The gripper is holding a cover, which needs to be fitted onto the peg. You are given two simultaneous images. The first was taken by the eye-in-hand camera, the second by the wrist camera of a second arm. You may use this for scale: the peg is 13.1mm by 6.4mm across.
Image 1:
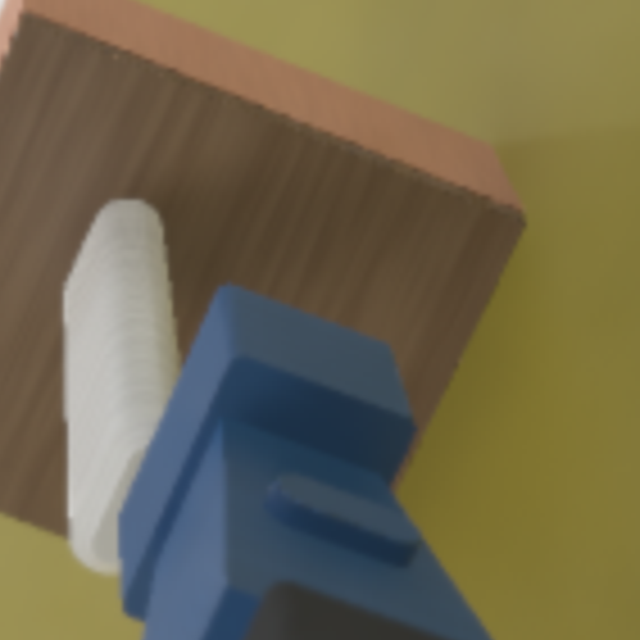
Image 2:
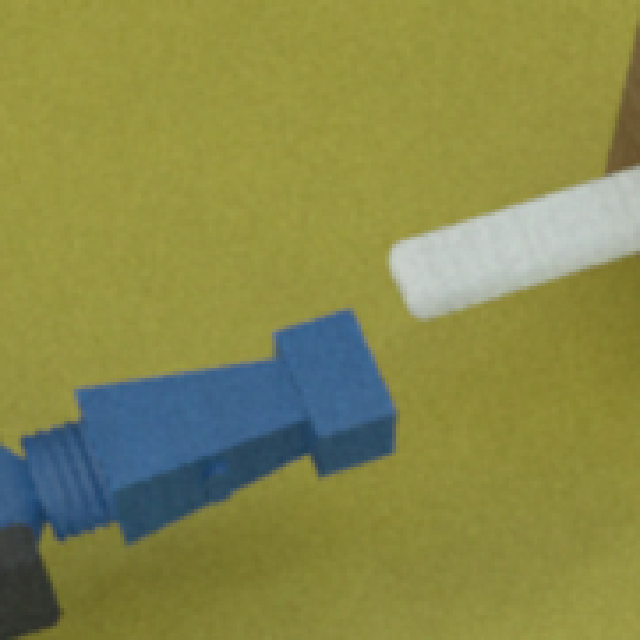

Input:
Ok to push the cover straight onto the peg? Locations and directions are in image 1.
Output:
No. Move the cover 9.3 mm left and 8.7 mm farther from the camera. Then slide it straight on.
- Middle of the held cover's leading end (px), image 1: (253, 436)
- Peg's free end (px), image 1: (130, 506)
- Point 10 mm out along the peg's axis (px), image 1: (135, 570)
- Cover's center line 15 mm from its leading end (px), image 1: (271, 535)
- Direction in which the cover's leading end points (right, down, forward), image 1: [0.00, -0.23, 0.97]
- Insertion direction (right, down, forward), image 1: [0.00, -0.22, 0.98]
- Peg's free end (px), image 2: (400, 285)
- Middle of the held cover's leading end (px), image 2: (373, 381)
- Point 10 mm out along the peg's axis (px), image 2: (340, 304)
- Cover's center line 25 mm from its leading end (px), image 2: (219, 431)
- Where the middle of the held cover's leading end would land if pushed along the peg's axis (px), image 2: (429, 363)
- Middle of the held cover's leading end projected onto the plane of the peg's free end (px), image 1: (243, 382)

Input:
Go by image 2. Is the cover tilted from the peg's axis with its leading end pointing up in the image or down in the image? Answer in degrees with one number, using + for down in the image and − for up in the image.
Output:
0
